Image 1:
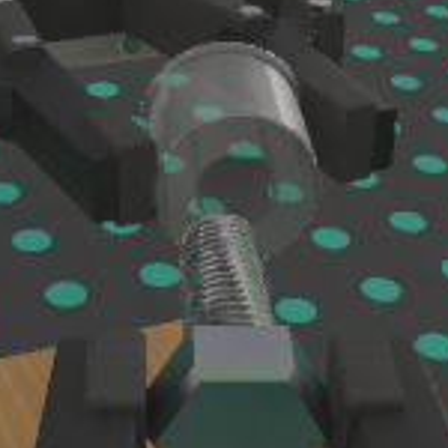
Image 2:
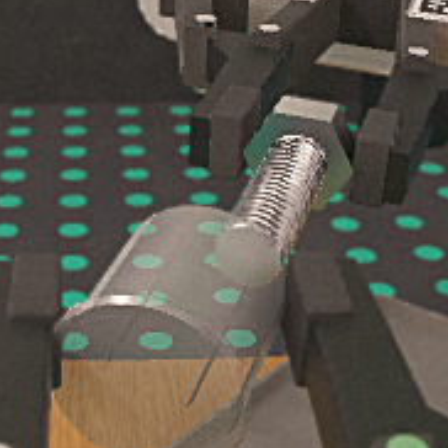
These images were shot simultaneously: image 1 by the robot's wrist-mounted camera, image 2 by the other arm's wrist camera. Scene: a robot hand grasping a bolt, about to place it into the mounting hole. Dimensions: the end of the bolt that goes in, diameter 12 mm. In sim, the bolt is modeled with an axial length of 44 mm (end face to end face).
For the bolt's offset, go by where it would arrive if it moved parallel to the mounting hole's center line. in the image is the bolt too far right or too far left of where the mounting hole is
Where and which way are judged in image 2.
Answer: too far right

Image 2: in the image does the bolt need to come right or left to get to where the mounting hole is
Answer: left

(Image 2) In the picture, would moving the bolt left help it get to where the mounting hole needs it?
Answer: Yes

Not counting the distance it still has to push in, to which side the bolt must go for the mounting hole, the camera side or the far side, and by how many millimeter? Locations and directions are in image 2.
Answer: To the camera side, 2 mm.

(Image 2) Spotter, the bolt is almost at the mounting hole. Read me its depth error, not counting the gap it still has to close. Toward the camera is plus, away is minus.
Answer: -2 mm
